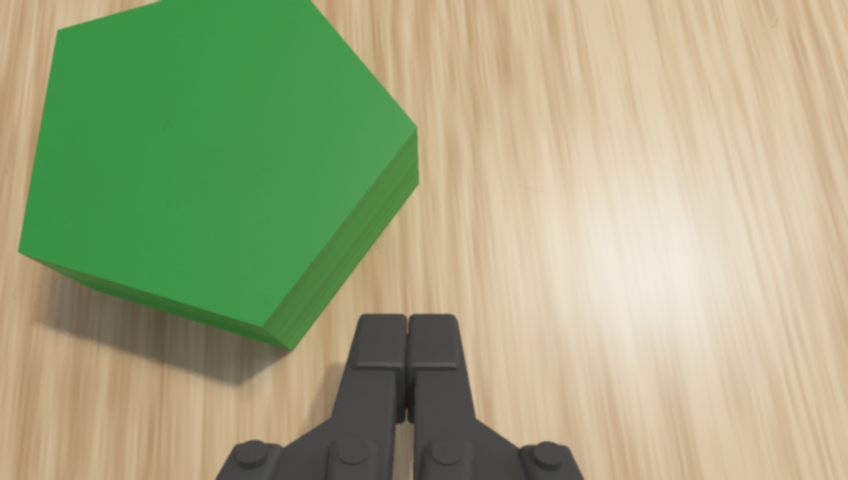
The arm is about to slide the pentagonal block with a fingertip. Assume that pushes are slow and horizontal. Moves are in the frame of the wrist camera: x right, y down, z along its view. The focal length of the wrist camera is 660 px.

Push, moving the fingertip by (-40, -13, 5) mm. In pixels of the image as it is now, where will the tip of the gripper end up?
(217, 275)

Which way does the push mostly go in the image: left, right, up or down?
left

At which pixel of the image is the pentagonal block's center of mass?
(228, 162)

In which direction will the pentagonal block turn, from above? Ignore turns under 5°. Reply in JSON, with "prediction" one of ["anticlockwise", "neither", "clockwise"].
{"prediction": "clockwise"}
